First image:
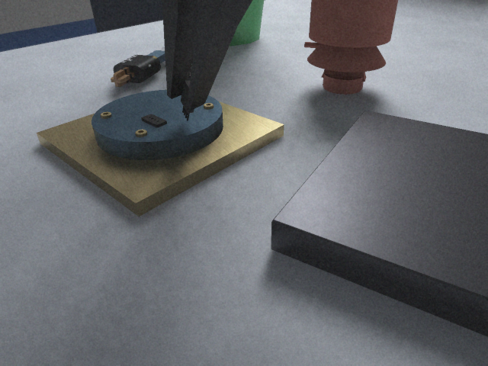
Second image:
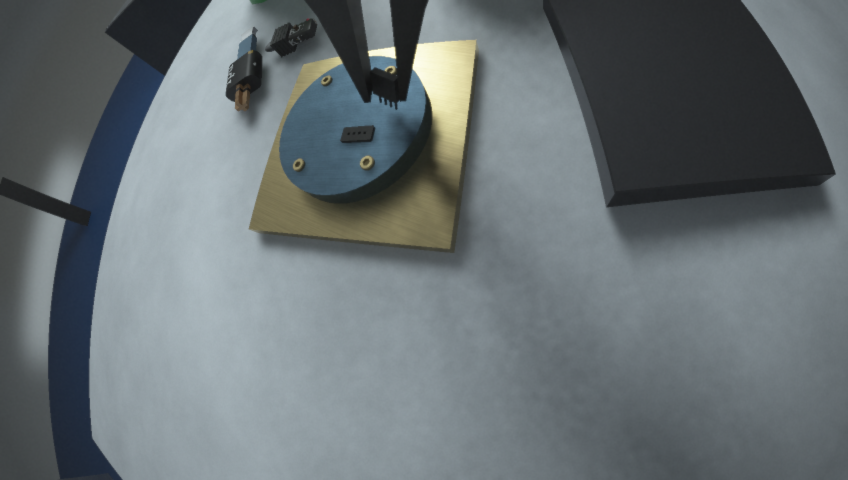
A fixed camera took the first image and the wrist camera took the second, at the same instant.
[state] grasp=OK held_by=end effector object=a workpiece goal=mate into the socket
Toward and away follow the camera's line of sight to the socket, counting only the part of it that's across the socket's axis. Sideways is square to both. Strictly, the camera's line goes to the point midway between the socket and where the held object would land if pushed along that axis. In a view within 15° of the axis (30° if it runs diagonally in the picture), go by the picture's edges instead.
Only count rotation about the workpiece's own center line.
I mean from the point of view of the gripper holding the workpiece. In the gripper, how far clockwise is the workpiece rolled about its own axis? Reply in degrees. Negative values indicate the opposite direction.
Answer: +31
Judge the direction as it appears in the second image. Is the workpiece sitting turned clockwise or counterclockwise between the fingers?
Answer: Clockwise
